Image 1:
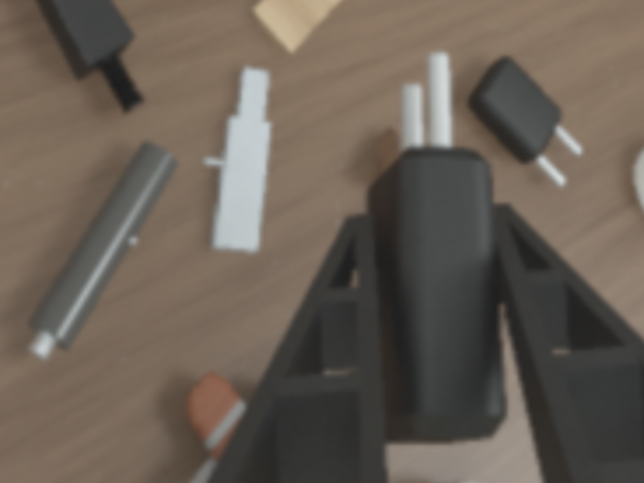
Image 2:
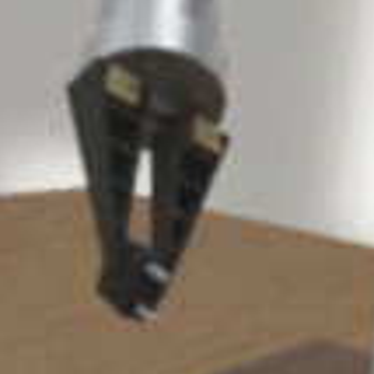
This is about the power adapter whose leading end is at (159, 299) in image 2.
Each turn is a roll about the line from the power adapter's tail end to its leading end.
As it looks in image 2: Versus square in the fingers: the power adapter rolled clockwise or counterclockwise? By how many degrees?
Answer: 14° counterclockwise
